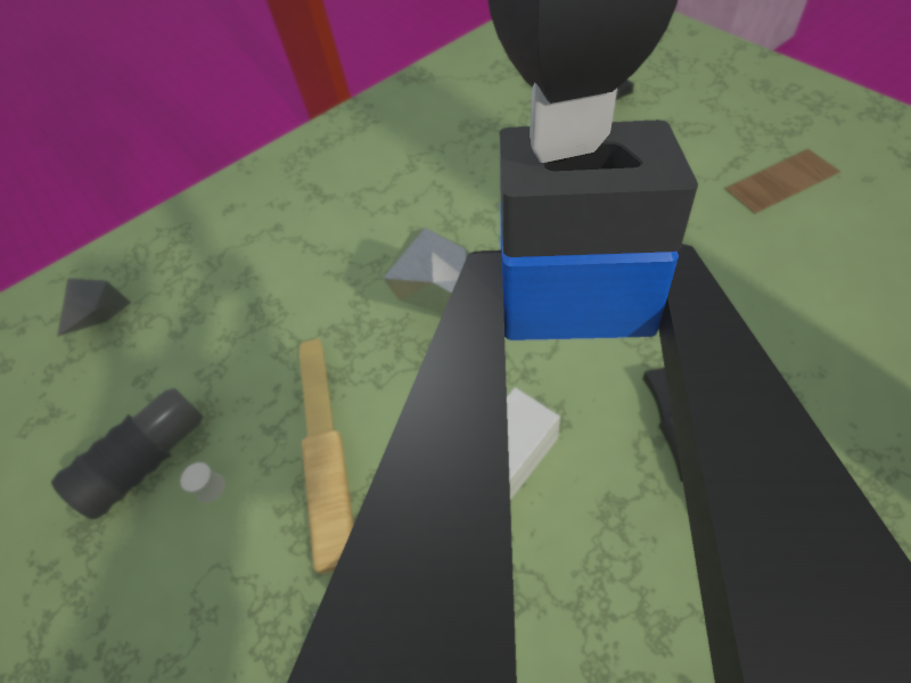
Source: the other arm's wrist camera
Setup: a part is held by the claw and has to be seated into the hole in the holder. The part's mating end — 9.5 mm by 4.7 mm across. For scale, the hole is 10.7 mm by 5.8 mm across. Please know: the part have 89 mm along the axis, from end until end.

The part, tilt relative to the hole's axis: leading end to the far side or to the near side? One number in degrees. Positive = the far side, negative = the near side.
-2
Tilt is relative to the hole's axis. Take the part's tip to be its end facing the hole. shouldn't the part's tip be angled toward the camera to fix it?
no
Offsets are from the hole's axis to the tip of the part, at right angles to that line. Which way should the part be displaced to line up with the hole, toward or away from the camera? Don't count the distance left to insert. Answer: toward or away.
away
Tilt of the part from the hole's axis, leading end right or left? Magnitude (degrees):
1 degree left
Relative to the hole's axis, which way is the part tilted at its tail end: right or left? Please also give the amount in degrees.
1 degree right
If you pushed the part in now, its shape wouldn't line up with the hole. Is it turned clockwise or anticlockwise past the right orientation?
It's turned anticlockwise past it.
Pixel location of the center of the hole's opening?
[590, 155]
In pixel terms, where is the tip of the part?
[561, 150]
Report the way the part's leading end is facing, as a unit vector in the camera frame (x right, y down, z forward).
[0.04, 0.71, 0.71]
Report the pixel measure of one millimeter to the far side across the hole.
4.4
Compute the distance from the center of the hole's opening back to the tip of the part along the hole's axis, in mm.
0.9
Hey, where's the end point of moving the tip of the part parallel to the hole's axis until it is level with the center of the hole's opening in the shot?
[561, 157]
